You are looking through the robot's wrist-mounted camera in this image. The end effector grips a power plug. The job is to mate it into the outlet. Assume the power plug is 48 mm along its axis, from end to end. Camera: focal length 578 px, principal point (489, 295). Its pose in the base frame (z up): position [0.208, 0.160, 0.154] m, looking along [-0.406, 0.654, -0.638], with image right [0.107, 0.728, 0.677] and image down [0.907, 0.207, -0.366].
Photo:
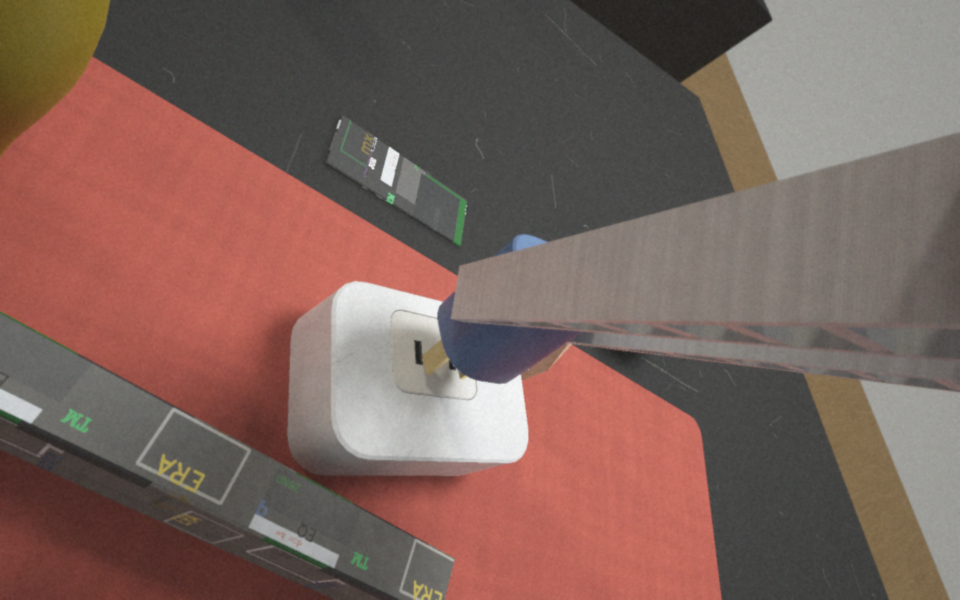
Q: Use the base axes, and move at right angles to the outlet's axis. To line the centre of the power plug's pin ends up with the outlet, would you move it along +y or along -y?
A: -y
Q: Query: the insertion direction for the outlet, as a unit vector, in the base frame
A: [0.00, 0.00, -1.00]
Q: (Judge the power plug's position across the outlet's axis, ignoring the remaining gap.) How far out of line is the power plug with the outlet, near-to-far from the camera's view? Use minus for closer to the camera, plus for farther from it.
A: -1.5 mm
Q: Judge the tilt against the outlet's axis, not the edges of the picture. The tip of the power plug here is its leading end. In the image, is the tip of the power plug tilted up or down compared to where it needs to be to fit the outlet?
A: down
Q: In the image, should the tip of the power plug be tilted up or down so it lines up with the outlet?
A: up
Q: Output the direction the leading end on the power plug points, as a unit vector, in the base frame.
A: [0.20, 0.00, -0.98]
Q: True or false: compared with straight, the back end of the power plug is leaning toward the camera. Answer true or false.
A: false
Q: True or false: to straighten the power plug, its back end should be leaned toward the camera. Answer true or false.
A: true
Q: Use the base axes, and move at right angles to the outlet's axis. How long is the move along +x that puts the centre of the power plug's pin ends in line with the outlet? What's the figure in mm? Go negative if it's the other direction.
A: -4.6
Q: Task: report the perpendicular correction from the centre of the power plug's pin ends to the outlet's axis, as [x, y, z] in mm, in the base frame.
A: [-4.6, -0.6, 0.0]
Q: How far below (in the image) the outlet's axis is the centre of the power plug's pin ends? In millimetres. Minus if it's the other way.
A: 4.4
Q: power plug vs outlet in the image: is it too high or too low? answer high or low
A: low
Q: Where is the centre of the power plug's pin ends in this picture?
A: (442, 368)
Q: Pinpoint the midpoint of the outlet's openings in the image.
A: (435, 355)
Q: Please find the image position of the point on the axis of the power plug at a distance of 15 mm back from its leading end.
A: (474, 343)
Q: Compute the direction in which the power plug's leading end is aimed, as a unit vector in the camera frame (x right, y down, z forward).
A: [-0.64, 0.54, 0.55]
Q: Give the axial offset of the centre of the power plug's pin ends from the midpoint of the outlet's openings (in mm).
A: 2.0
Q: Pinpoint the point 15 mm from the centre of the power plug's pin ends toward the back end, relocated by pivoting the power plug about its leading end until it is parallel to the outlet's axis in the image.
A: (475, 353)
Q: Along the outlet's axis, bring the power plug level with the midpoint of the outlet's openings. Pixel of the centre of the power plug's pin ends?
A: (438, 370)
